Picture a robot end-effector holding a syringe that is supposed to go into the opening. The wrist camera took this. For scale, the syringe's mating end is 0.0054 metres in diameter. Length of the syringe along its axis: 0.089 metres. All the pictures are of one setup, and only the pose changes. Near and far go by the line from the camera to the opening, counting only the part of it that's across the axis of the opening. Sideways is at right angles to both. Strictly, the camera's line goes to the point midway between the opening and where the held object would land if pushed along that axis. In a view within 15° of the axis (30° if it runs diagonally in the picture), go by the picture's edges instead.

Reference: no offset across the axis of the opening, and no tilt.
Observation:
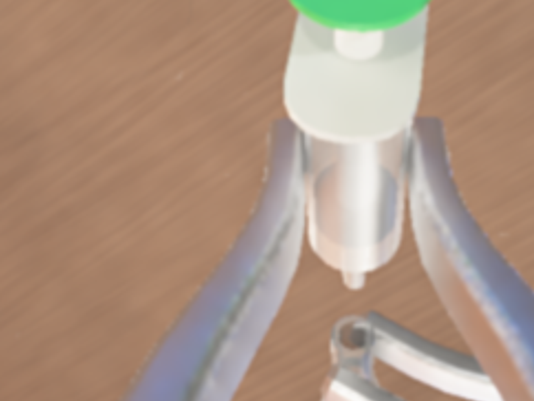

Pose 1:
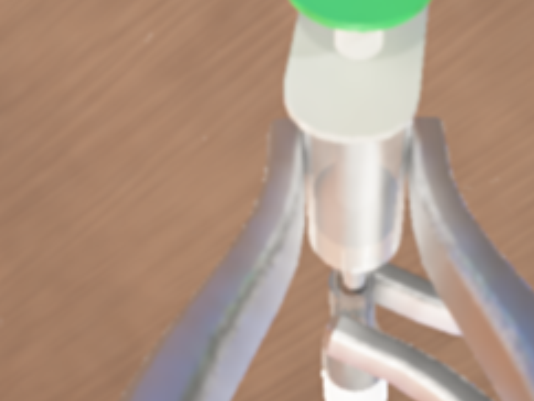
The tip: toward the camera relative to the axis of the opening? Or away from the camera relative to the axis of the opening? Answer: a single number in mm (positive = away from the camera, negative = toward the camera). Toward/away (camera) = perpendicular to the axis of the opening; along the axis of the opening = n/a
-3.2
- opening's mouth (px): [352, 281]

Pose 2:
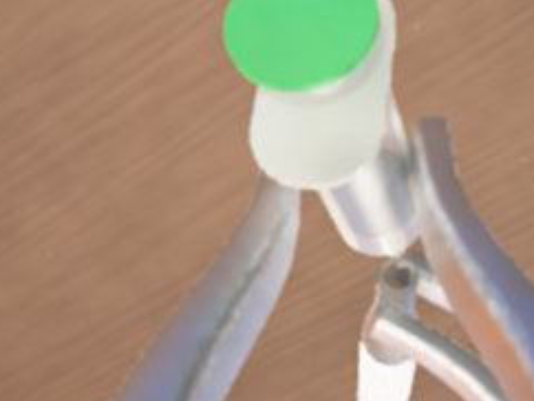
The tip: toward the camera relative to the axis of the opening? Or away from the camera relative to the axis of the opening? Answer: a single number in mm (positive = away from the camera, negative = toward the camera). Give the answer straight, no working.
-6.6
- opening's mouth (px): [398, 276]

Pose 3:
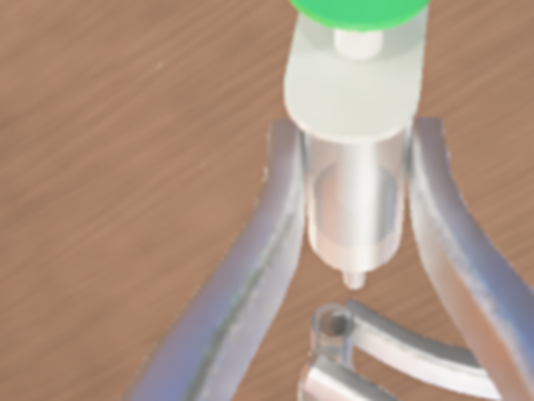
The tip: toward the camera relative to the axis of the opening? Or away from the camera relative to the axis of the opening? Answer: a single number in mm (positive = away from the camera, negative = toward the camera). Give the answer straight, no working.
-2.4
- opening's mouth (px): [333, 323]

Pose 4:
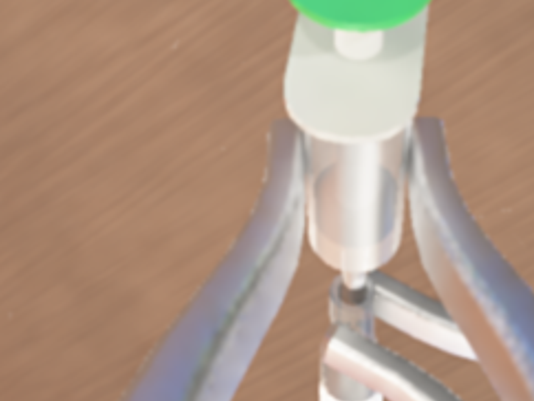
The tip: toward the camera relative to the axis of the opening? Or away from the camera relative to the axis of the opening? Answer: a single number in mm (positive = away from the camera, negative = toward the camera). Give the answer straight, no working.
-3.1
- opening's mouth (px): [352, 291]

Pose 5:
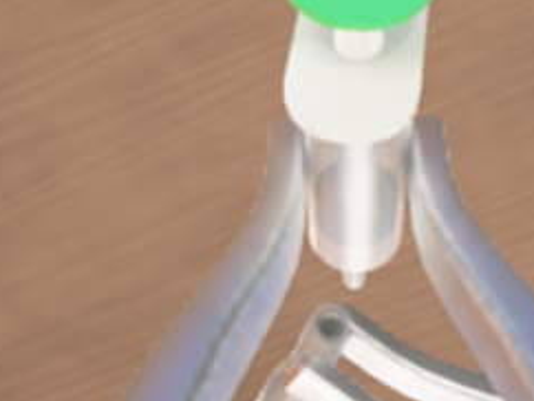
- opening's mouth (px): [331, 323]

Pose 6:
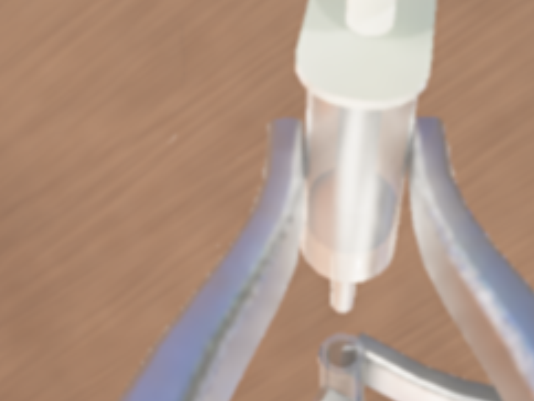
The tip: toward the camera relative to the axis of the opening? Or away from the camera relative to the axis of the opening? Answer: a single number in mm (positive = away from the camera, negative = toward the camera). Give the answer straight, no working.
-0.2
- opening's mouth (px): [342, 353]

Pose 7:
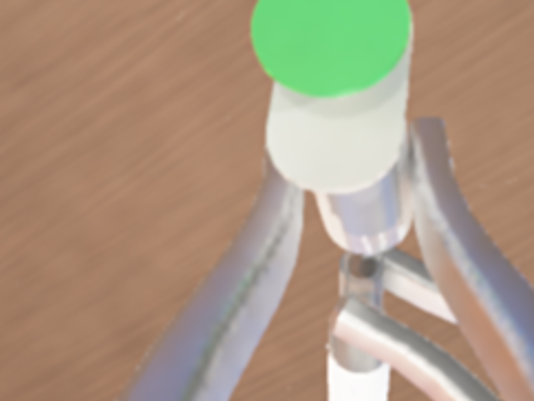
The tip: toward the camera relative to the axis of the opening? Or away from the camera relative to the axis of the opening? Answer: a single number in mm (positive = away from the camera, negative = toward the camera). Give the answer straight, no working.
0.2
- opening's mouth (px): [362, 264]
